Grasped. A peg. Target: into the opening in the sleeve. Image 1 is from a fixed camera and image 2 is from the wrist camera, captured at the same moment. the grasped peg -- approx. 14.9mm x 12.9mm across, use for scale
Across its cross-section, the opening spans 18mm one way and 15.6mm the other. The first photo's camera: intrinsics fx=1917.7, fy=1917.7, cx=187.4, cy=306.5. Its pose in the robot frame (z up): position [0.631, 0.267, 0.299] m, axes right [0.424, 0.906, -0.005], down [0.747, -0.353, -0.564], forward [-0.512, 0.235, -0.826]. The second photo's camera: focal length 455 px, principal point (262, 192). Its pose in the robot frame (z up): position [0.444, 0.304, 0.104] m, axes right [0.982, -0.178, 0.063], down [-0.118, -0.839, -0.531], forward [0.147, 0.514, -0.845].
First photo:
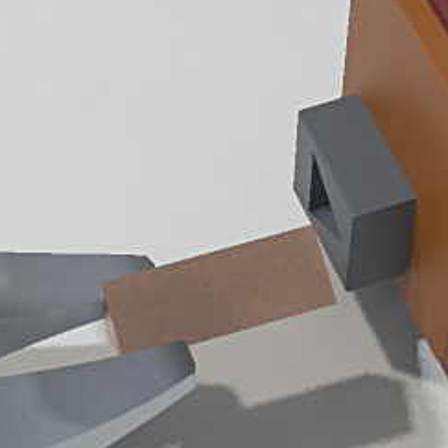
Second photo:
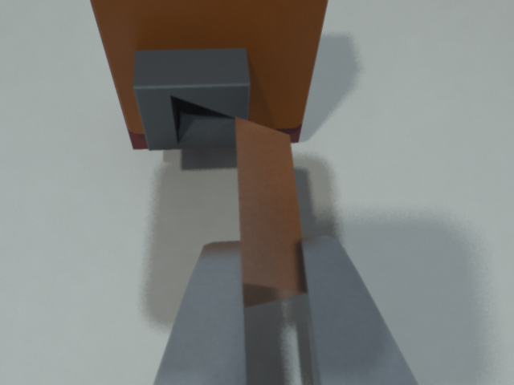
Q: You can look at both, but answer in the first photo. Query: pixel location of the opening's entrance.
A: (321, 202)

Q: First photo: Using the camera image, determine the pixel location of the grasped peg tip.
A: (320, 267)

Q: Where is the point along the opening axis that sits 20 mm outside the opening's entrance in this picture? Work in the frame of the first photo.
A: (220, 233)

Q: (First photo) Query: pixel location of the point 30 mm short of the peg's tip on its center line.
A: (161, 312)

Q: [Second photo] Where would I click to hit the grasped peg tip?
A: (254, 136)

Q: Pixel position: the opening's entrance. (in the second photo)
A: (195, 120)

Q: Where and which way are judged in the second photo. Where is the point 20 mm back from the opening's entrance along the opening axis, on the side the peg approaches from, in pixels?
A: (197, 189)

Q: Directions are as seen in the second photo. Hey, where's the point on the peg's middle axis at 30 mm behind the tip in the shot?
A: (261, 250)

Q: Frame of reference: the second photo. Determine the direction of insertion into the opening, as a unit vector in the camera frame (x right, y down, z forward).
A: [-0.10, -0.85, 0.52]

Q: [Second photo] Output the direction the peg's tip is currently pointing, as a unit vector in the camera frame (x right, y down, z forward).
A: [-0.06, -0.85, 0.52]

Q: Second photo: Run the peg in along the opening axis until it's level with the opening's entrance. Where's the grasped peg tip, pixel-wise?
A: (252, 116)

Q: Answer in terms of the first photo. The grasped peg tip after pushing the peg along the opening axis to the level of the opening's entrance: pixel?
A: (351, 257)

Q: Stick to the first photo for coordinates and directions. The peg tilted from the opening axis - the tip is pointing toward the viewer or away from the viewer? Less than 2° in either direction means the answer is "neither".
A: neither

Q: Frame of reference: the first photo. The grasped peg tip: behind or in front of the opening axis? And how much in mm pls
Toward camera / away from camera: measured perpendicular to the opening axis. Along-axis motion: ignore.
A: in front, 8.2 mm

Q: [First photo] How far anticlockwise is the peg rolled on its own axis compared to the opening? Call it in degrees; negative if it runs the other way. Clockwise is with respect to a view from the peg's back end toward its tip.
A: +3

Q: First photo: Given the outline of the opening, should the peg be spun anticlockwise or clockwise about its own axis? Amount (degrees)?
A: clockwise, 3°

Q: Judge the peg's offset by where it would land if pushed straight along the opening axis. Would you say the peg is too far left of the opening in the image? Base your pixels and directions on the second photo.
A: No

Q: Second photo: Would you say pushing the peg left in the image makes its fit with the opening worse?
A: No

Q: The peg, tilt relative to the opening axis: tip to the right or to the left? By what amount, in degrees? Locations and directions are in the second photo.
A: right, 2°

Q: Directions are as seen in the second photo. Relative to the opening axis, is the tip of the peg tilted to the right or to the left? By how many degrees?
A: right, 2°
